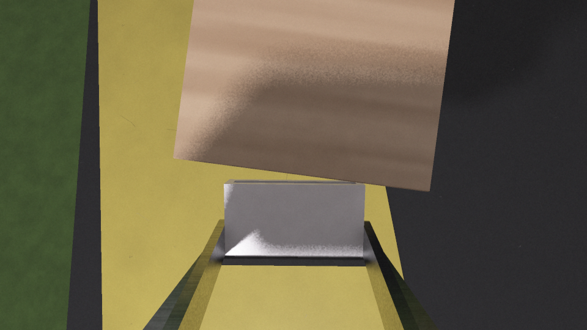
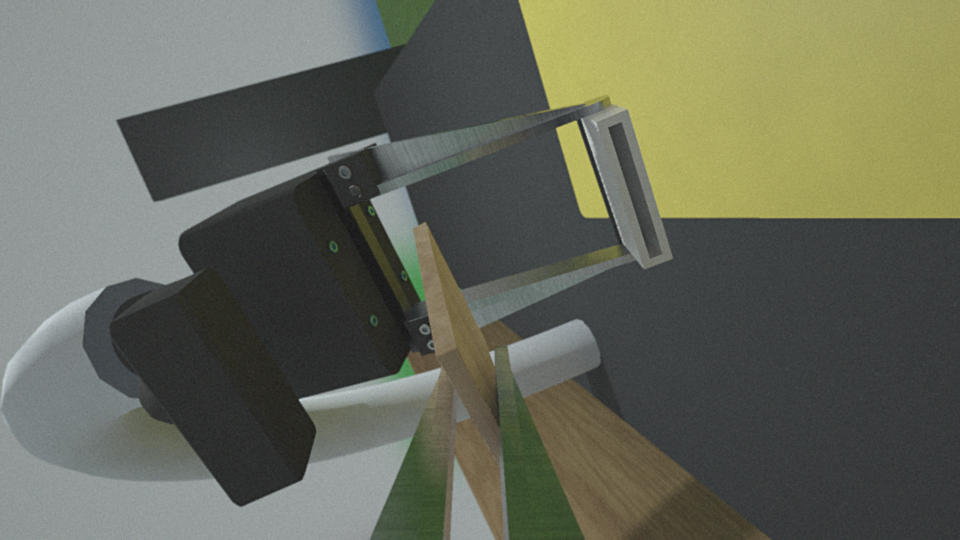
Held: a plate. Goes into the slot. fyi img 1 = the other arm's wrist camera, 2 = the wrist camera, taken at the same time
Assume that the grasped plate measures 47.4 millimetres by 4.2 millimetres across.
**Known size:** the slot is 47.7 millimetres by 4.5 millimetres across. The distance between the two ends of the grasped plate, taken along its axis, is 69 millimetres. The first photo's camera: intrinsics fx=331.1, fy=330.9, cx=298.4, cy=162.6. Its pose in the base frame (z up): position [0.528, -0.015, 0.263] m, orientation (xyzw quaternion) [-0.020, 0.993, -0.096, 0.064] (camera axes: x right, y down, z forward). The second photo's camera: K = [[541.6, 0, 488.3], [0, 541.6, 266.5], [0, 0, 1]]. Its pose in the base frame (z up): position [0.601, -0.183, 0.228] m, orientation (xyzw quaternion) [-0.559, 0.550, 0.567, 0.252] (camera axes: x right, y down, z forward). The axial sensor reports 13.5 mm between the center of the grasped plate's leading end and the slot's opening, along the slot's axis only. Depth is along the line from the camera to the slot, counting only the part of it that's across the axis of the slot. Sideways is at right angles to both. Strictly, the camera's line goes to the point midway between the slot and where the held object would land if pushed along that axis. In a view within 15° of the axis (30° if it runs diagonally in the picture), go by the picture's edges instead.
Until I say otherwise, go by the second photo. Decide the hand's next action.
Tilt the plate's back end 7° to the left and 7° toward the viewer, pivoting on its leading end. Move the plate 66.5 mm to the right and 1.3 mm toward the viewer. Then push it straight in.

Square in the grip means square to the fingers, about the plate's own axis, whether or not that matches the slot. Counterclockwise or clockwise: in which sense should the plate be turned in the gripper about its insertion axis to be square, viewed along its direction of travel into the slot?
Clockwise
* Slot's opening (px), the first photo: (294, 182)
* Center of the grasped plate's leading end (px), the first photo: (301, 174)
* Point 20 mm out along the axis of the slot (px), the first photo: (295, 131)
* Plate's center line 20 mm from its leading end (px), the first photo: (315, 70)
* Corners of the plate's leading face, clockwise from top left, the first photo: (172, 158), (180, 158), (420, 190), (429, 192)
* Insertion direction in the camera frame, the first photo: [-0.01, 0.99, 0.12]
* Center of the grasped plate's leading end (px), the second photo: (451, 287)
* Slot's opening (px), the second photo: (636, 193)
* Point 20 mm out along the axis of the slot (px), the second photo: (655, 209)
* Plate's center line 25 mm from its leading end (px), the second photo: (462, 327)
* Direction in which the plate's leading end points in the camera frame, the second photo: [-0.19, -0.41, 0.89]
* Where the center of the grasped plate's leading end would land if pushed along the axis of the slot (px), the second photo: (452, 271)
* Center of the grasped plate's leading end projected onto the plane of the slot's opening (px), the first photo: (301, 243)
